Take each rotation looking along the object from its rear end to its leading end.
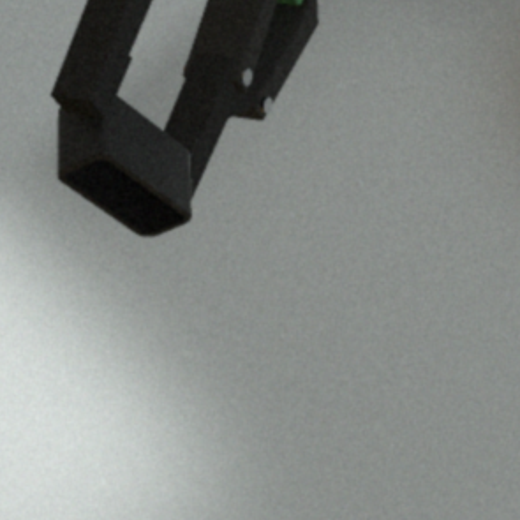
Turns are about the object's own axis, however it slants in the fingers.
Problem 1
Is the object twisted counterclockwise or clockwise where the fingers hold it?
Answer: clockwise
